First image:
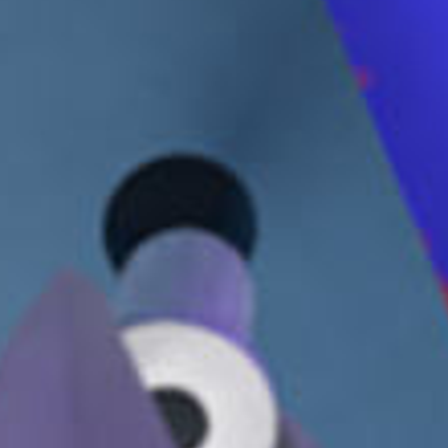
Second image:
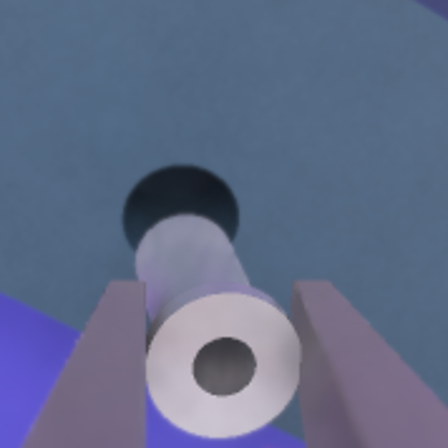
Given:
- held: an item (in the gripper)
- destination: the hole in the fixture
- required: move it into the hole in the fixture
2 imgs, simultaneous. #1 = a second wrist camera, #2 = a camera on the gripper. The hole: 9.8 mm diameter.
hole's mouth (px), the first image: (180, 230)
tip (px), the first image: (186, 294)
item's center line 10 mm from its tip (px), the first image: (177, 354)
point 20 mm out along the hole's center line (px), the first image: (207, 331)
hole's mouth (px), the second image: (180, 219)
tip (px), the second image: (184, 262)
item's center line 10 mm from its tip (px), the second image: (203, 311)
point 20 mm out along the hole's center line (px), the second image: (194, 332)
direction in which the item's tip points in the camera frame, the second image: [-0.11, -0.37, 0.92]
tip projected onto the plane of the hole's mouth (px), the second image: (177, 208)
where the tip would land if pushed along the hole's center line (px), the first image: (173, 244)
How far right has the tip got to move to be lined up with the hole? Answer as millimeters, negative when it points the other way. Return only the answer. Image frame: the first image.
+0.6
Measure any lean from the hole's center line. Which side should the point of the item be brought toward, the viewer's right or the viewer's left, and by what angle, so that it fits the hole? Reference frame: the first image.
The viewer's left, 7°
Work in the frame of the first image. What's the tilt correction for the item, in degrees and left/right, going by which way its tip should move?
7° left
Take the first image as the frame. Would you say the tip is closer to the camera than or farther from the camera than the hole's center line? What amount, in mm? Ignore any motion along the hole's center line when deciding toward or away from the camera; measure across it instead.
0.8 mm farther
